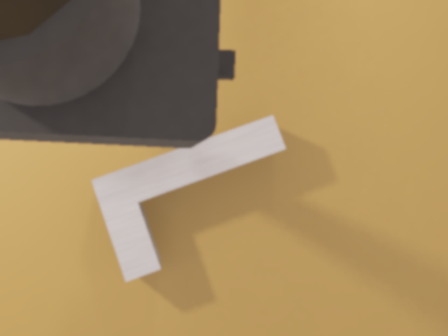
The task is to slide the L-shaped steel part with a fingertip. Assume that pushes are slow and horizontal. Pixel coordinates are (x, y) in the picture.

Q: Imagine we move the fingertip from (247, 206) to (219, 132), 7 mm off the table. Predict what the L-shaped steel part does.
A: It slides, and turns counterclockwise by about 25° (seen from above).
